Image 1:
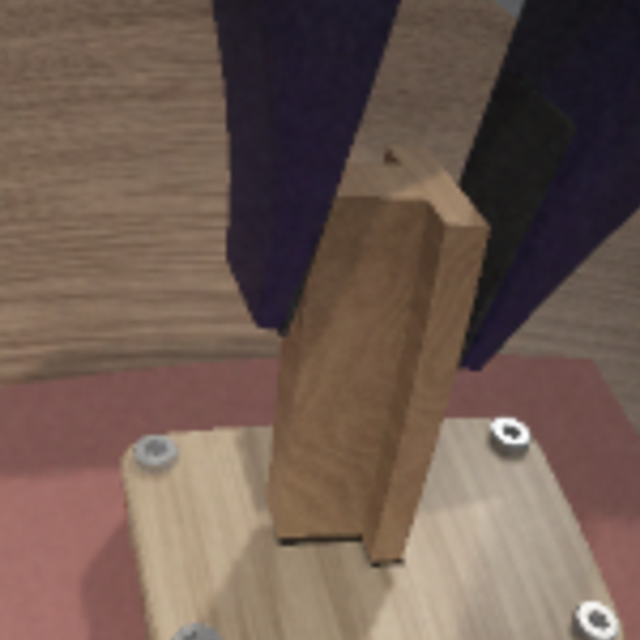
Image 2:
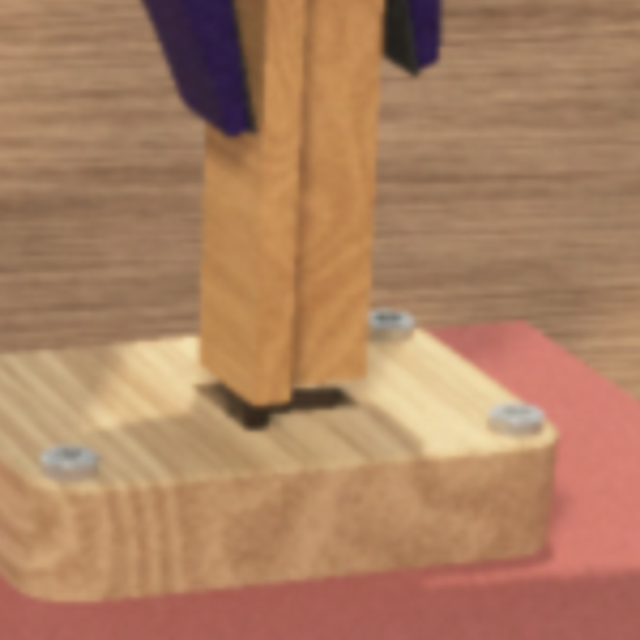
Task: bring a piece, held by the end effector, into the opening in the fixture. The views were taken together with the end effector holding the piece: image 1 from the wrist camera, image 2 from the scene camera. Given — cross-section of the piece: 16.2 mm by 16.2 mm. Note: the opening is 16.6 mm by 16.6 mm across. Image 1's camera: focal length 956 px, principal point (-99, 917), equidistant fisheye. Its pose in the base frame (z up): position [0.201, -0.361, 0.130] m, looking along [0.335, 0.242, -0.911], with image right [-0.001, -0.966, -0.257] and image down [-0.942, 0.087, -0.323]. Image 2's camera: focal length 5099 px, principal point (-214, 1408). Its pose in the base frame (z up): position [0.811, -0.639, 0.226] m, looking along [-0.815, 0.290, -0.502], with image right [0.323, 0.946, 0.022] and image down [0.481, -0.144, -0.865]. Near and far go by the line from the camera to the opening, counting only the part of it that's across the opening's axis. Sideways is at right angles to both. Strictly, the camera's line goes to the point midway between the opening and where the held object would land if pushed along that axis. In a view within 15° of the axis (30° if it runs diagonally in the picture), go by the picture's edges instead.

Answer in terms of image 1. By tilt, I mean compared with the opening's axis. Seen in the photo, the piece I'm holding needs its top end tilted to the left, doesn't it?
Yes
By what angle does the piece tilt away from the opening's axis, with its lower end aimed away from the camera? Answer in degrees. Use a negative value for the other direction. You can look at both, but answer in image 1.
+0.4
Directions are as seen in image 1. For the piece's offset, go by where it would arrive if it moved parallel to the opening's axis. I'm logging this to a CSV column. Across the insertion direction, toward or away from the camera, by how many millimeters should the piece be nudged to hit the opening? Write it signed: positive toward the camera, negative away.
-1
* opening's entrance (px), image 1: (332, 521)
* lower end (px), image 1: (329, 515)
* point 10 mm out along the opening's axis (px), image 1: (340, 470)
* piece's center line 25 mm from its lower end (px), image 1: (354, 374)
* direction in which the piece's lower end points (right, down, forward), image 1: [0.23, 0.31, 0.92]
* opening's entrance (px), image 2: (283, 401)
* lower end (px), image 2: (289, 376)
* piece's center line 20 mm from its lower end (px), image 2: (296, 207)
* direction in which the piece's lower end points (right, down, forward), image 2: [0.01, 0.87, 0.49]
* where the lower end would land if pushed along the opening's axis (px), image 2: (288, 398)
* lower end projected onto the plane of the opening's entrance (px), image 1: (327, 527)
